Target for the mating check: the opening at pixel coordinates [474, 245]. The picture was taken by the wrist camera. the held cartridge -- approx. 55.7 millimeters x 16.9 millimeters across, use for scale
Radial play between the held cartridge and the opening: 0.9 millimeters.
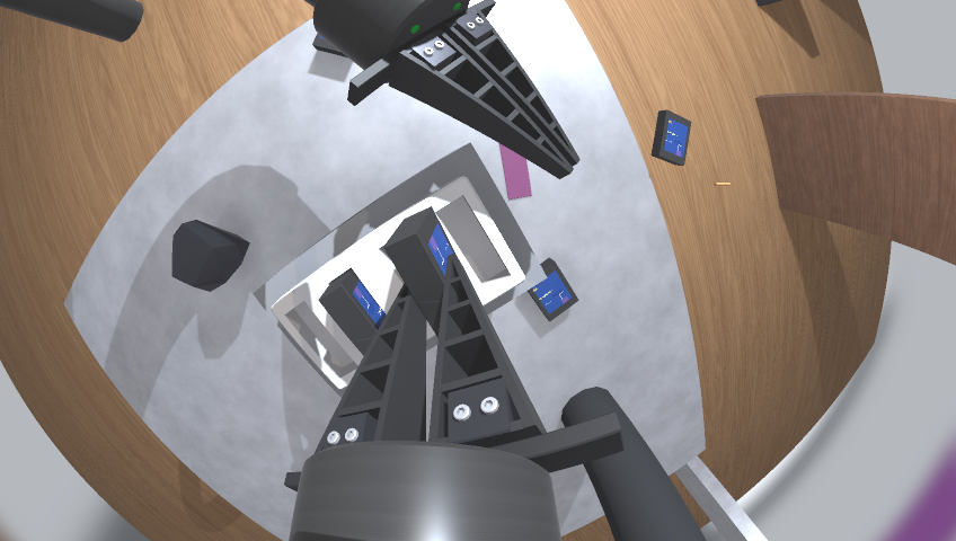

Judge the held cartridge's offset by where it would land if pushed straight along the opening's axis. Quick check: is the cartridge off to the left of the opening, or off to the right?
It's off to the left.
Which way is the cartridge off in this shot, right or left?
It's off to the left.
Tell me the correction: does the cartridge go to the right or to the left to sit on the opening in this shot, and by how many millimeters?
To the right, 20.5 millimeters
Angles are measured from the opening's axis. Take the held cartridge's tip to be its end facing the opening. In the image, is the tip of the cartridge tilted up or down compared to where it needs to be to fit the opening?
up
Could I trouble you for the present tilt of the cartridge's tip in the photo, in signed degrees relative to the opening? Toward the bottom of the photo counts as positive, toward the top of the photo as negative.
-8°
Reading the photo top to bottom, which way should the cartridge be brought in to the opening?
Toward the top
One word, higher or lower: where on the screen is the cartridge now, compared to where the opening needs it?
lower
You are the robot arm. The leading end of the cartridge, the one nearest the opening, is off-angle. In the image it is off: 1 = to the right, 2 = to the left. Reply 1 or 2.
1
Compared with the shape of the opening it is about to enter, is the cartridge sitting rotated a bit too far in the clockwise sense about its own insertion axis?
Yes
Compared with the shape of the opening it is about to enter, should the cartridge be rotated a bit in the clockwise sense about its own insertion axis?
No
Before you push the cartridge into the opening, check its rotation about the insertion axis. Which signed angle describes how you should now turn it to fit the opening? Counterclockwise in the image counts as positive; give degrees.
+6°
